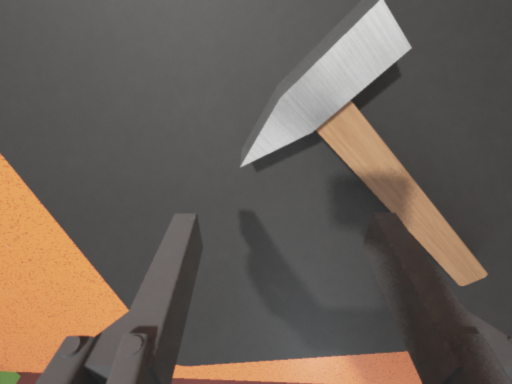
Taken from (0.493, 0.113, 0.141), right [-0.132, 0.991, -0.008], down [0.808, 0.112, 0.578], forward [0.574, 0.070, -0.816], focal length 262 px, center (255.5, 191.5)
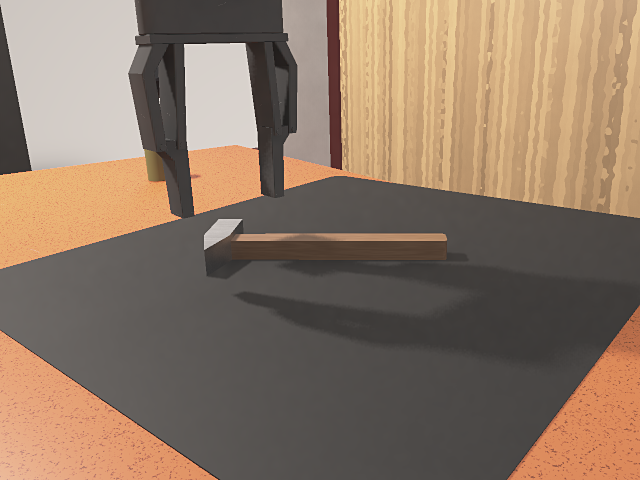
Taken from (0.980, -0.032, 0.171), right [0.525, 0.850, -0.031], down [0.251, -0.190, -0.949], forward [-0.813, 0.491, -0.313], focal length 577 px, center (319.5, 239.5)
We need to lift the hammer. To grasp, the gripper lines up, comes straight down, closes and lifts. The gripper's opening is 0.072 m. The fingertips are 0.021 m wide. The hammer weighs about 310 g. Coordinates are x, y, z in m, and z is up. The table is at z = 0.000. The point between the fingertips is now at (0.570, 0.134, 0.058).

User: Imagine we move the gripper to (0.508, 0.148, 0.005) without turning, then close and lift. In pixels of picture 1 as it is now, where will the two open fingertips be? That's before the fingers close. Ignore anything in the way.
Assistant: (251, 59) and (406, 56)

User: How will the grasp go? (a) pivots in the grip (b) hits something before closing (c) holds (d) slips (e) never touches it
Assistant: c

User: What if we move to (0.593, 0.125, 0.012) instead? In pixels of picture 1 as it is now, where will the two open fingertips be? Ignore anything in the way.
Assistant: (198, 205) and (314, 204)

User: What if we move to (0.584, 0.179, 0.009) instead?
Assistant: (285, 200) and (400, 199)
